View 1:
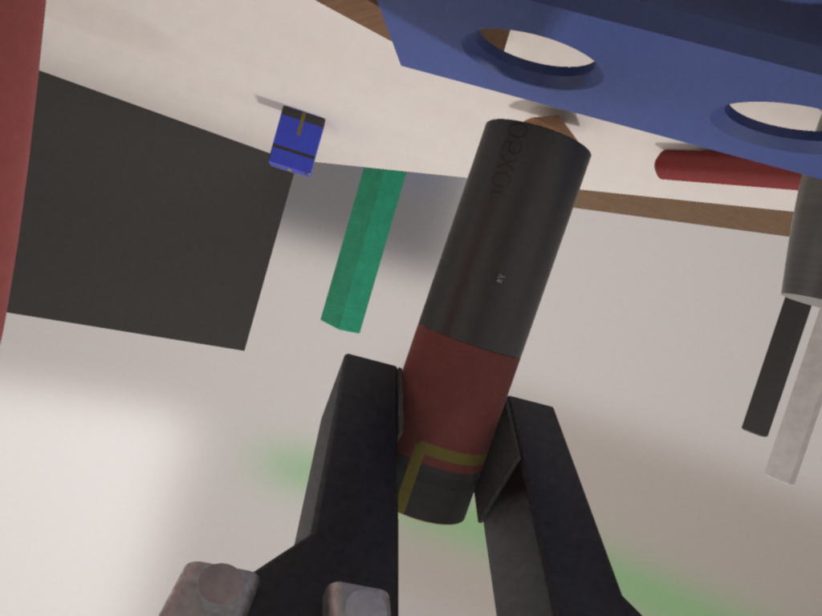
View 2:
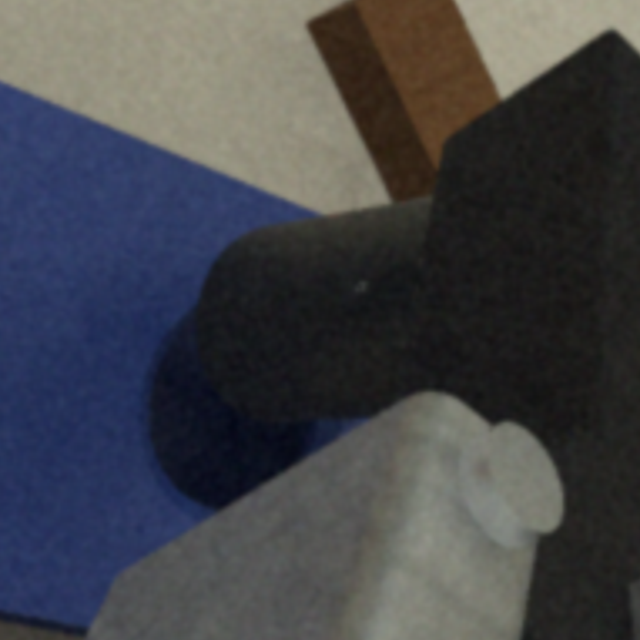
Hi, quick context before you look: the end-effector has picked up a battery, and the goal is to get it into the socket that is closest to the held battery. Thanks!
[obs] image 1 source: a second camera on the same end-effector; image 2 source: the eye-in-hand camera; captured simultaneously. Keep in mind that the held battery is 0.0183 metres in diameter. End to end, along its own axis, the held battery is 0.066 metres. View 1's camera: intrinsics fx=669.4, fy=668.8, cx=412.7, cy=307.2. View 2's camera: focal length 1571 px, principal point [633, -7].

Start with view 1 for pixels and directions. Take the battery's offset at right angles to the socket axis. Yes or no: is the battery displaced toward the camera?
No
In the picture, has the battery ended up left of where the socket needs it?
No
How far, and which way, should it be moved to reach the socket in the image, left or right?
4.7 mm left
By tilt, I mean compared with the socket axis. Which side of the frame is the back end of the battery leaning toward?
Left
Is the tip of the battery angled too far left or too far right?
Too far right
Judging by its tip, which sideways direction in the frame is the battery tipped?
Right
